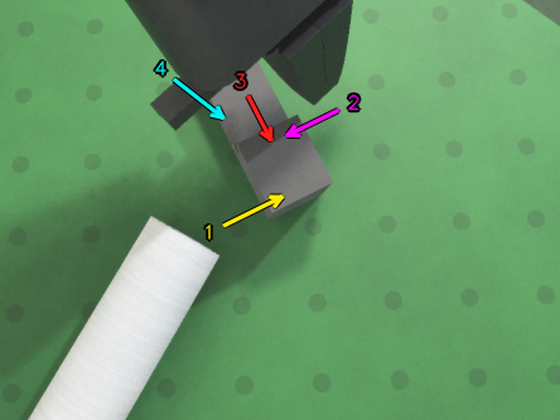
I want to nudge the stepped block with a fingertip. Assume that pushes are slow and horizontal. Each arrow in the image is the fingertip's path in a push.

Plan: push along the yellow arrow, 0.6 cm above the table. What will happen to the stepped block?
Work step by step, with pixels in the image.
The push goes from [224, 225] to [281, 197].
In the image, it goes mostly right.
The center of mass is at [268, 146]. Projected to the push's height, it's at [267, 151].
The push's line passes below the center of mass.
Pushing right, below the center of mass, turns it counterclockwise.
Answer: It slides, and turns counterclockwise by about 15° (seen from above).
